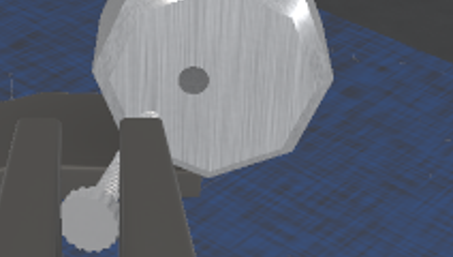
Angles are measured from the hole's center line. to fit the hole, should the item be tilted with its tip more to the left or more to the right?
left
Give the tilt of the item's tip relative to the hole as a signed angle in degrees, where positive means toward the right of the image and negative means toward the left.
+15°
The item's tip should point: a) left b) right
a
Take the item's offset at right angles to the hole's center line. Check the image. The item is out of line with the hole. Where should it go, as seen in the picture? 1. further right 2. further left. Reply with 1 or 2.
1
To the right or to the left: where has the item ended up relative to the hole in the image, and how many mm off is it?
To the left, 5 mm
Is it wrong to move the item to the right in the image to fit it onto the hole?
No
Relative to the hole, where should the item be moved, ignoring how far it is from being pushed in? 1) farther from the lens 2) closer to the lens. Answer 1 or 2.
1
